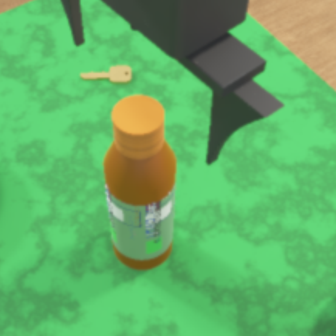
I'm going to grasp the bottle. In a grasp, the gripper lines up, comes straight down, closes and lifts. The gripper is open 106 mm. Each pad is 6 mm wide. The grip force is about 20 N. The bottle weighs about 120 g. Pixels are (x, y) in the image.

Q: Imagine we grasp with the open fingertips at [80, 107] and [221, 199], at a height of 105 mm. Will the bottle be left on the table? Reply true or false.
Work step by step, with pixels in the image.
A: Way in: clear.
The fingers overlap it by 26 mm from their tips.
Width at the pads: 32 mm
Once gripped, the pads press on it about 15° from head-on.
Weight: about 120 g
Center of mass: [141, 197], 1 mm horizontally from the middle of where it's gripped
The pads can hold that.
Answer: false
